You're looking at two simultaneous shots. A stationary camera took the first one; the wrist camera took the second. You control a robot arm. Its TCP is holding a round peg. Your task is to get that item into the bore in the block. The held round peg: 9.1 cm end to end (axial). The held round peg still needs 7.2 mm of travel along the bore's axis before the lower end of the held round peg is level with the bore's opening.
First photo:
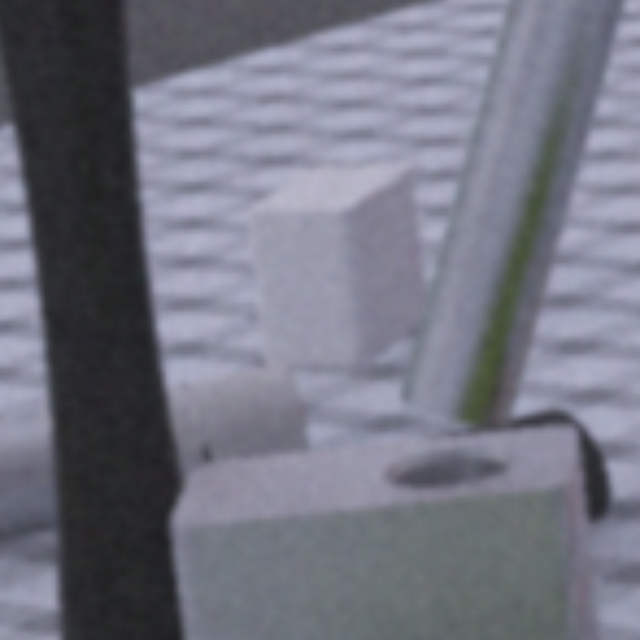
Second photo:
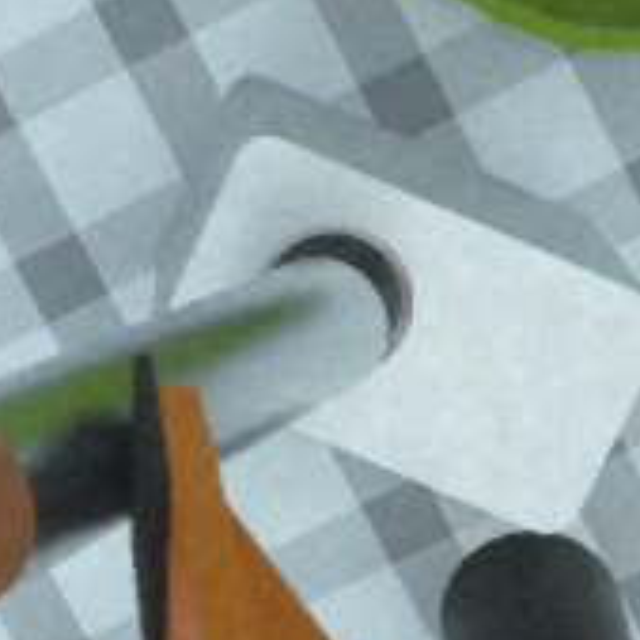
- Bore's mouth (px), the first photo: (450, 467)
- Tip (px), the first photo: (455, 408)
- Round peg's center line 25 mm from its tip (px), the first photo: (507, 218)
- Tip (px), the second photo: (319, 326)
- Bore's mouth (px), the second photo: (332, 303)
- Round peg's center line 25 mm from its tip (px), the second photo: (242, 363)
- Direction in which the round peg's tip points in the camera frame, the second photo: [0.39, -0.09, 0.91]
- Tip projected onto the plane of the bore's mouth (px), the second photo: (315, 309)
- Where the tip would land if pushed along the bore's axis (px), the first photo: (461, 463)
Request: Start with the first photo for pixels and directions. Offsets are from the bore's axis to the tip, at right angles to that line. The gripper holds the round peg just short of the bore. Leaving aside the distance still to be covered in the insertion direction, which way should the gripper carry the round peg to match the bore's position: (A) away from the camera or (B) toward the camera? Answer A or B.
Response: B
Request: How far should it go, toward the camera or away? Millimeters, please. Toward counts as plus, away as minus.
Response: +1 mm
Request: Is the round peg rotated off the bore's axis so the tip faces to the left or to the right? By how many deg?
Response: 20 degrees left
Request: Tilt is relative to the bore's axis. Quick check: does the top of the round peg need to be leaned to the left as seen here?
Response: Yes.
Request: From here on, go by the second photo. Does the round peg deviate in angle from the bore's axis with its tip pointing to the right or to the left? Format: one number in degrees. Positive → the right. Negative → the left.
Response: 20
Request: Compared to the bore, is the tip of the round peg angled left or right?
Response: Right.
